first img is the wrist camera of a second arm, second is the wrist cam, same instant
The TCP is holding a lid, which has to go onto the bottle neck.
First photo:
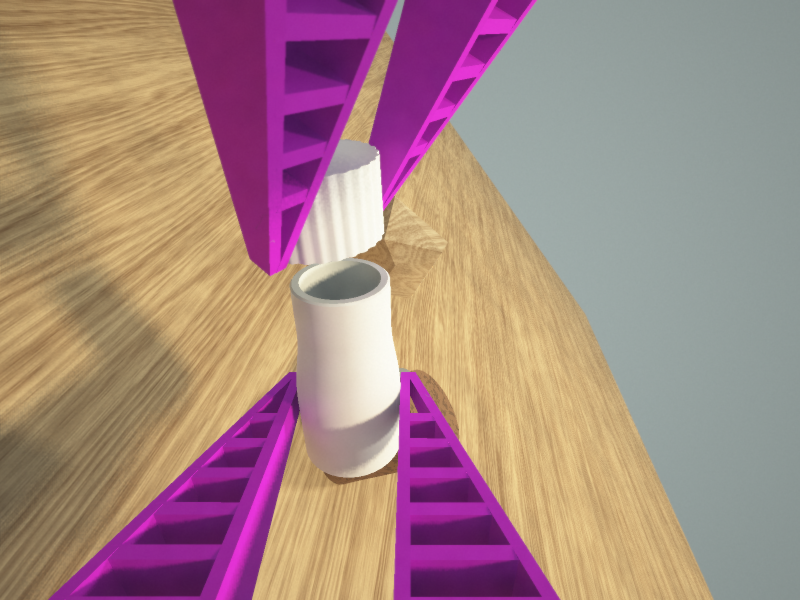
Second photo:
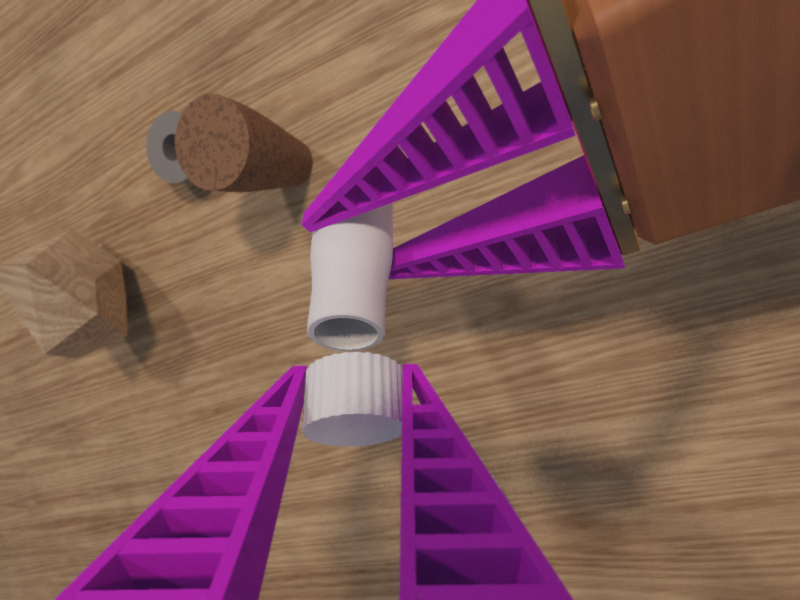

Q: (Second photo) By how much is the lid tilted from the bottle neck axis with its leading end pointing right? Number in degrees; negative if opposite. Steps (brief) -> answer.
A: Leading end at [354, 373]
10 mm back along its center line: [354, 408]
If it were straight, that would be at [352, 408]
The difference has a component of 1.9 px right
At about 3.78 px/mm, that's 1.9 / 3.78 = 0.5 mm
Its back end leans asin(0.5 / 10) = 3° that way, so its leading end points left
Answer: -3
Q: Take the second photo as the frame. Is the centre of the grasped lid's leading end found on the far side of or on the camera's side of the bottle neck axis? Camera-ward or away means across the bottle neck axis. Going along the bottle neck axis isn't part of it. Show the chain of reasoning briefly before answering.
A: The second photo: leading end at [354, 373], bottle neck at [346, 334]
The first photo: leading end at [320, 233], bottle neck at [340, 278]
Let g be the gap along the axis, d the offset away from the second photo's camera, and s the offset to the right in the second photo
s ≈ 3.2 mm
In the second photo it looks 10.7 mm out along the axis: 0.87 g + 0.49 d - 0.01 s = 10.7
In the first photo it looks -3.3 mm across the axis (right is positive): -0.65 d - 0.76 s = -3.3
Solving: g = 11.6 mm, d = 1.3 mm
Answer: far side
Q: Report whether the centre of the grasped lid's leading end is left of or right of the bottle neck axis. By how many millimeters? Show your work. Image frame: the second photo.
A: Leading end at [354, 373], bottle neck at [346, 334]
Gap along the axis ≈ 11.6 mm
Pushed straight on, it lands at [357, 337]
Its miss has a component of 11.1 px right
Scale that way ≈ 3.46 px/mm
Offset = 11.1 / 3.46 = 3.2 mm
Answer: right, 3.2 mm
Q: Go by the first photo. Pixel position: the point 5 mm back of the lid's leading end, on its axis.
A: [317, 211]
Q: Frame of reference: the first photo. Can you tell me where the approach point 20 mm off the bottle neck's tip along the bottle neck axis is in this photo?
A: [332, 192]
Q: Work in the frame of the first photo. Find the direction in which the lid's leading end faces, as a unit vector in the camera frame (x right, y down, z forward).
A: [0.03, 0.84, 0.54]
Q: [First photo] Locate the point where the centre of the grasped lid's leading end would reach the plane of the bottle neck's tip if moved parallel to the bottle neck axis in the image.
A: [325, 282]
